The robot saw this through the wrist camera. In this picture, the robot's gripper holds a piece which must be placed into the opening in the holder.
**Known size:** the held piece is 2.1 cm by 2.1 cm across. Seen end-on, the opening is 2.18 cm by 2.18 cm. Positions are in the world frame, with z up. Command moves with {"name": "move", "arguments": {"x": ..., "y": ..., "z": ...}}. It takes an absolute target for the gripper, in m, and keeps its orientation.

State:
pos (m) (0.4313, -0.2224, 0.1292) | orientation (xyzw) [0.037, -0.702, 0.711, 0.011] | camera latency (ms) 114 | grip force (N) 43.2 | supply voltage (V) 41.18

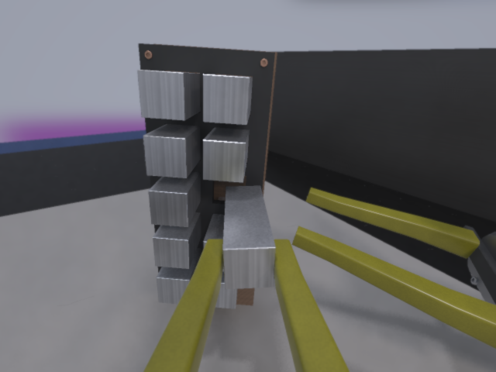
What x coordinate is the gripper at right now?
0.4313 m

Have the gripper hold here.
{"name": "move", "arguments": {"x": 0.4313, "y": -0.2224, "z": 0.1292}}
